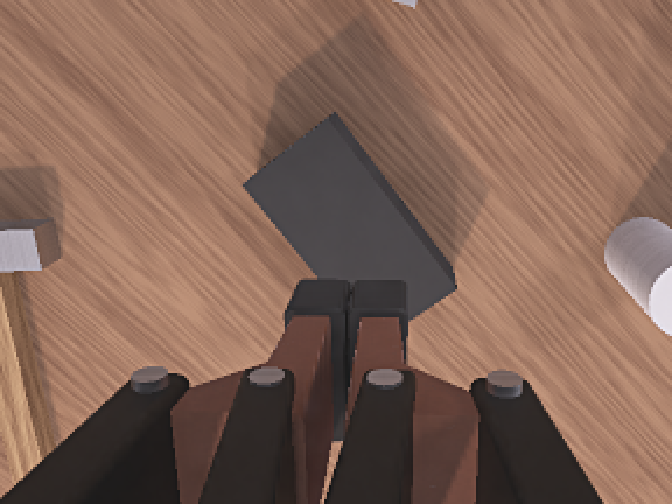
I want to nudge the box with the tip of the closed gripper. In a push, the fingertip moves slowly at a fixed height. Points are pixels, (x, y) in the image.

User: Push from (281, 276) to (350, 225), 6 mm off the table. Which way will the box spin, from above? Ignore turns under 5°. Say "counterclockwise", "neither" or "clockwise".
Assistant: neither
